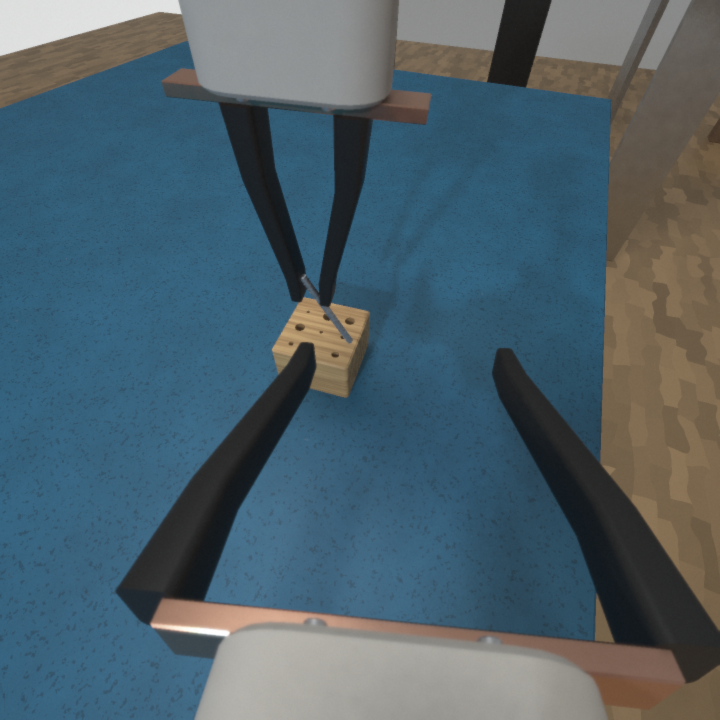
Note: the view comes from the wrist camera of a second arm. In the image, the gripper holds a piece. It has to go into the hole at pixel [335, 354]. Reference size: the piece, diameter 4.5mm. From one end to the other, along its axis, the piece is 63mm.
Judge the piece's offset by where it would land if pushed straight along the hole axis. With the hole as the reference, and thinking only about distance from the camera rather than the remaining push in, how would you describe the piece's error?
Closer to the camera than the target
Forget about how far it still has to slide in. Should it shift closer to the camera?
No
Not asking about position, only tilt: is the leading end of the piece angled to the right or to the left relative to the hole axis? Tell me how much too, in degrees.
26.7 degrees right
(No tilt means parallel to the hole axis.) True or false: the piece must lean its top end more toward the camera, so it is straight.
True
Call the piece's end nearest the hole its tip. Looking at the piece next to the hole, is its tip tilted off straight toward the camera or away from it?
Its tip is tilted off toward the camera.
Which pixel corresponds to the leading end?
[350, 341]
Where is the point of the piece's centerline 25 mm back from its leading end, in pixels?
[333, 317]
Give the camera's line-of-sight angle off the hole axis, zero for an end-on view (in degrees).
39.1
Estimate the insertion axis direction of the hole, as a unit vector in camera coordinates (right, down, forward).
[-0.01, 0.63, 0.77]
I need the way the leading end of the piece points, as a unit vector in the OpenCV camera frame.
[0.45, 0.61, 0.66]
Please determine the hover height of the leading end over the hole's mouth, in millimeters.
16.9
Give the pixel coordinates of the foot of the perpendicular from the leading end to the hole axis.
[334, 339]
